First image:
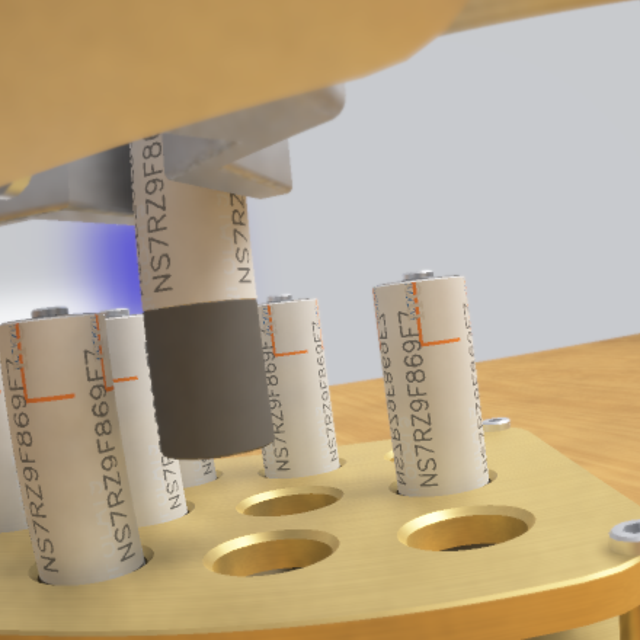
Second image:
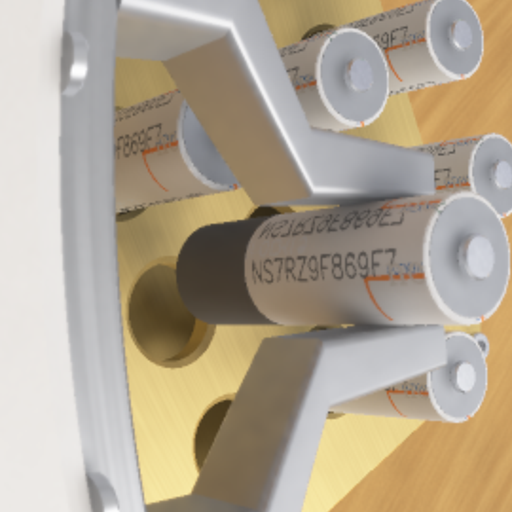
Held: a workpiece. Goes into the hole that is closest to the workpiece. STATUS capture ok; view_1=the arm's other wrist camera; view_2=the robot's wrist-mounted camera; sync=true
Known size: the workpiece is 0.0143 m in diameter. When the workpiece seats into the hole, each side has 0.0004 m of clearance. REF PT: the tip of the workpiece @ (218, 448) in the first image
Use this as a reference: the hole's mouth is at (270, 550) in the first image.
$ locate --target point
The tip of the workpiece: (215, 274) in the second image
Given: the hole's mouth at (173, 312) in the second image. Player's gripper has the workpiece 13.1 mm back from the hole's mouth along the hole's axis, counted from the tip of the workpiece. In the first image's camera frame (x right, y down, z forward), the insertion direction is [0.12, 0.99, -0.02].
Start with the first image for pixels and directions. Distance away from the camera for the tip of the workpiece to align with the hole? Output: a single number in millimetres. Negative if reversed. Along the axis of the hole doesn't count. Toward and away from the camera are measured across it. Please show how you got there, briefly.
The first image: leading end at (218, 448), hole at (270, 550)
The second image: leading end at (215, 274), hole at (173, 312)
Let g be the gap along the axis, d the offset away from the first image's camera, and s the offset to the right in the first image
s ≈ -4.2 mm
In the first image it looks 13.4 mm out along the axis: 0.95 g + 0.31 d + 0.01 s = 13.4
In the second image it looks -5.3 mm across the axis (down is positive): -0.62 d + 0.79 s = -5.3
Solving: g = 13.1 mm, d = 3.2 mm
Answer: -3.2
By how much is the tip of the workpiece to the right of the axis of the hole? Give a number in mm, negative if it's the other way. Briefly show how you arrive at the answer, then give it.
Leading end at (218, 448), hole at (270, 550)
Gap along the axis ≈ 13.1 mm
Pushed straight in, it lands at (236, 548)
Its miss has a component of 33.5 px to the left
Scale that way ≈ 7.93 px/mm
Offset = 33.5 / 7.93 = 4.2 mm
Answer: -4.2
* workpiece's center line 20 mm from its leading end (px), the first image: (197, 287)
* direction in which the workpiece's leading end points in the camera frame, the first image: [0.12, 0.99, -0.02]
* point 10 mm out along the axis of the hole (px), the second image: (206, 311)
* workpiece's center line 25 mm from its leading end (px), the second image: (322, 267)
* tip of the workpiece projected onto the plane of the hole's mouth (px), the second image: (171, 277)
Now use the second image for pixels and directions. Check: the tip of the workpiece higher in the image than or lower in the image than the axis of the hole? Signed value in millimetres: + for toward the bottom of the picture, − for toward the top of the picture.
-5.3
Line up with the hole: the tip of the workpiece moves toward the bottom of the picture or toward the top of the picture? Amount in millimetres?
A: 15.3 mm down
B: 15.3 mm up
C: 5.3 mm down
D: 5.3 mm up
C
